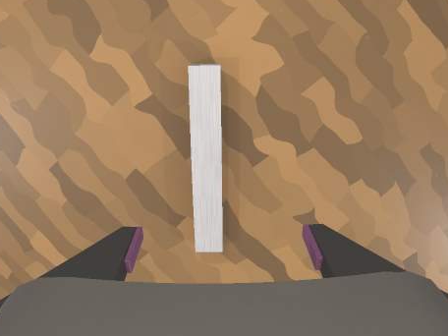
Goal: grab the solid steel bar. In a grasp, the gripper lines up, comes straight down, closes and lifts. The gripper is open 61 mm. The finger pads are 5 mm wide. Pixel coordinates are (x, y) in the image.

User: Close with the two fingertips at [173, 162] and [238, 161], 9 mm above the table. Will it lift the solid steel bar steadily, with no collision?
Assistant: Yes.
